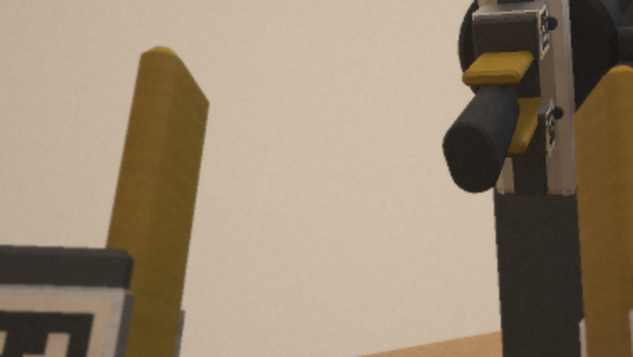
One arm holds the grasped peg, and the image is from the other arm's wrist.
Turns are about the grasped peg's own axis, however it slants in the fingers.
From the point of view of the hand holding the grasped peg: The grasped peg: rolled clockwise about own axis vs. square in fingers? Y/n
yes
